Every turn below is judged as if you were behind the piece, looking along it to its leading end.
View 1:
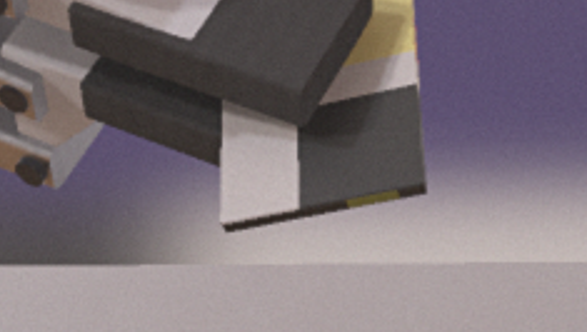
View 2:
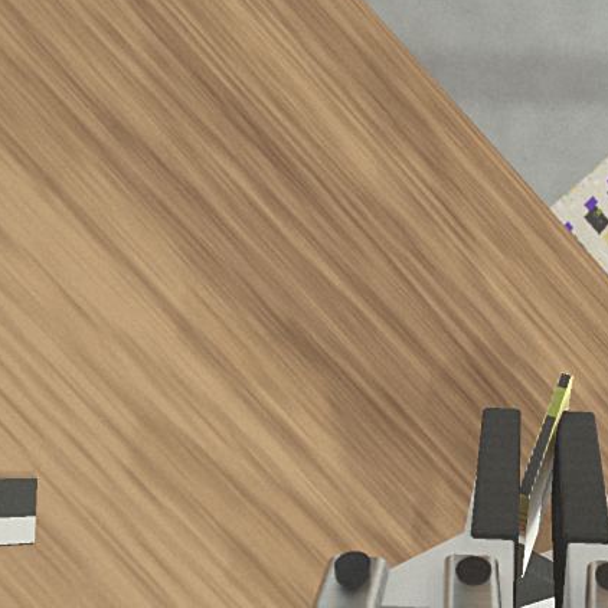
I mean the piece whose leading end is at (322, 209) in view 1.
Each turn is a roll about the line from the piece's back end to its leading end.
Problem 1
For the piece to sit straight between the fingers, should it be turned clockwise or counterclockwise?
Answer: counterclockwise
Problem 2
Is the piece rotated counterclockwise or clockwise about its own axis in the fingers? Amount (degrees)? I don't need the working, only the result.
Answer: 17.0° clockwise
